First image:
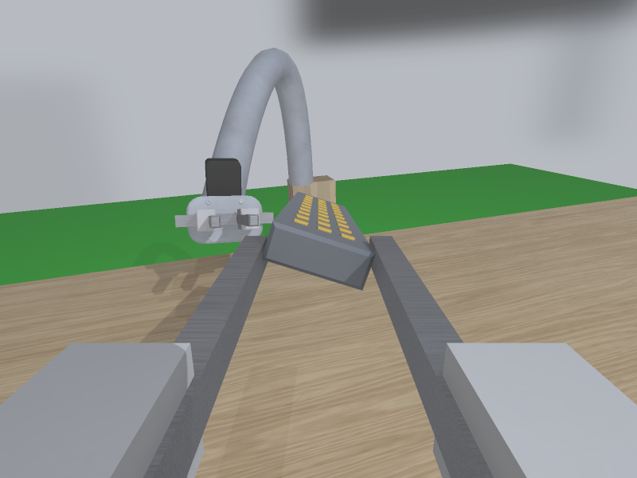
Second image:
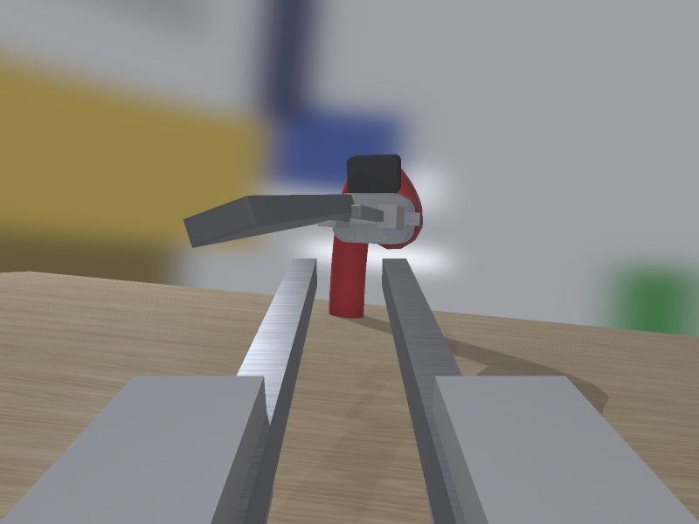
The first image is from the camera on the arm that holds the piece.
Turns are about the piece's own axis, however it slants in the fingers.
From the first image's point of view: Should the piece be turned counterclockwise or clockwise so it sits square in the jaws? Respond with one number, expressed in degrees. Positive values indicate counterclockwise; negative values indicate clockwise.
18
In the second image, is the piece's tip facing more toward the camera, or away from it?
Toward
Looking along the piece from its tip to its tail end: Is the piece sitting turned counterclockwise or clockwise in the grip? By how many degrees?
18 degrees counterclockwise
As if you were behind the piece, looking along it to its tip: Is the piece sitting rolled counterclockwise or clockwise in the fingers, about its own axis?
Clockwise
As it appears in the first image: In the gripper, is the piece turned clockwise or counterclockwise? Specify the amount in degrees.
18 degrees clockwise
